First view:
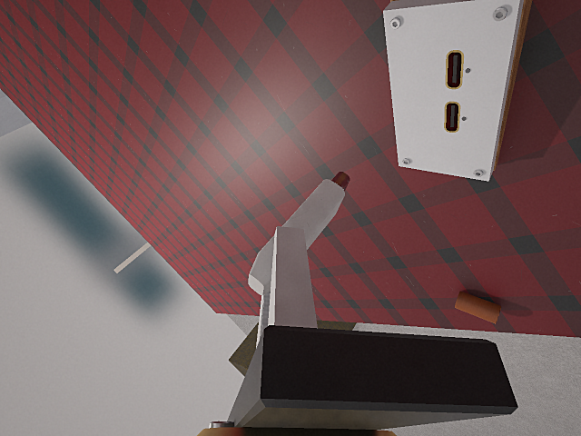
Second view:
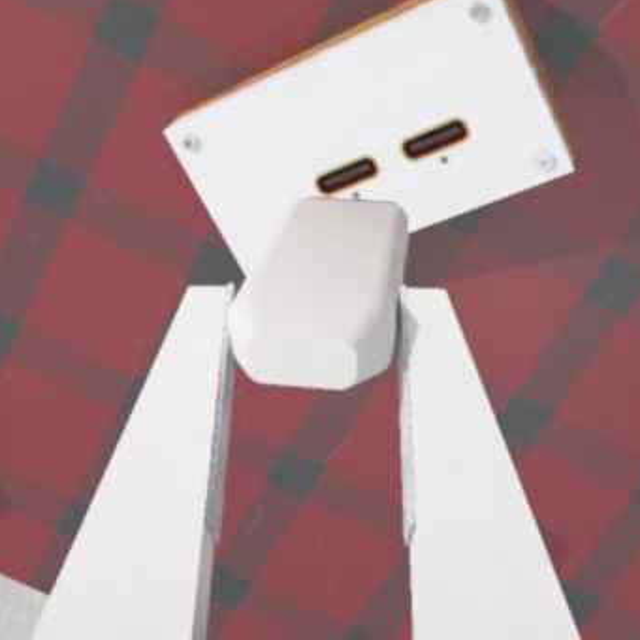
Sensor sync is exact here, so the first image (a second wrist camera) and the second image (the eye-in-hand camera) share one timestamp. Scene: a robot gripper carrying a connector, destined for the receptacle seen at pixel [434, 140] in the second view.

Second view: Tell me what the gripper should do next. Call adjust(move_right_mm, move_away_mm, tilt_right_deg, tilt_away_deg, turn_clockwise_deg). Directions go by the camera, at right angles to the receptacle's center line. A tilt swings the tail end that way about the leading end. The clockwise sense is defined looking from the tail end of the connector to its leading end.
adjust(10.6, 11.7, -2, 5, -27)
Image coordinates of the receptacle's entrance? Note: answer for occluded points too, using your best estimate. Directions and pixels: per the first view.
[454, 70]
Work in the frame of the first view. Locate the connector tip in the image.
[339, 186]
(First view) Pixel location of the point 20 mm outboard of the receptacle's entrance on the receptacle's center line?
[439, 96]
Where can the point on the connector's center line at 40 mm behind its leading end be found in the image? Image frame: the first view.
[272, 265]
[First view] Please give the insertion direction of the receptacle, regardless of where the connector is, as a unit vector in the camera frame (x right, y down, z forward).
[0.54, -0.73, 0.43]
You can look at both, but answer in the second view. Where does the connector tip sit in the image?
[351, 213]
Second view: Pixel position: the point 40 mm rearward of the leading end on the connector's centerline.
[312, 327]
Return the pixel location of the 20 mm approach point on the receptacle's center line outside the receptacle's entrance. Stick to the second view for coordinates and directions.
[427, 168]
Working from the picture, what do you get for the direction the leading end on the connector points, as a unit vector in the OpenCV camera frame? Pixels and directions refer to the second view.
[0.13, -0.31, 0.94]
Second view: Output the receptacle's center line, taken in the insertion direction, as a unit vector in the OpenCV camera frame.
[0.19, -0.38, 0.91]
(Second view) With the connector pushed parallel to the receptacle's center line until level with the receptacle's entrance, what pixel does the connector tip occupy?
[408, 83]
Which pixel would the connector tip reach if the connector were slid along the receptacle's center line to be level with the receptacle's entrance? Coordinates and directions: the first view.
[418, 70]
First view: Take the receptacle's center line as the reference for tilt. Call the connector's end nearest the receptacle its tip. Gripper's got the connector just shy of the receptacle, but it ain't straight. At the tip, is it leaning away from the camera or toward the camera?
Away
